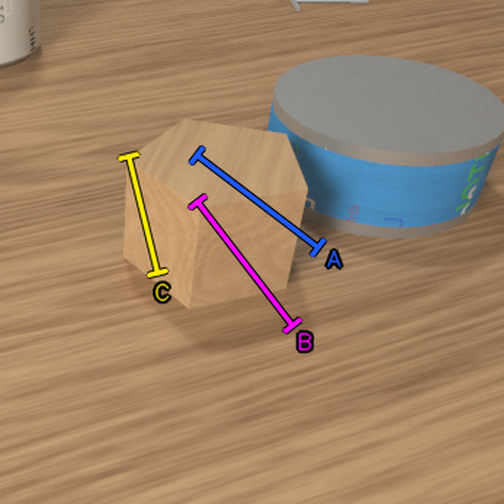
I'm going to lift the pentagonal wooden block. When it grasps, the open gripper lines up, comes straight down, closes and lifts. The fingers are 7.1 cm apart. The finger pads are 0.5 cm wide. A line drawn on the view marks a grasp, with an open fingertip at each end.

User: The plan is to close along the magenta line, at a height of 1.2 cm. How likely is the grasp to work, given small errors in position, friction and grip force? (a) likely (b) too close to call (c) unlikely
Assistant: c
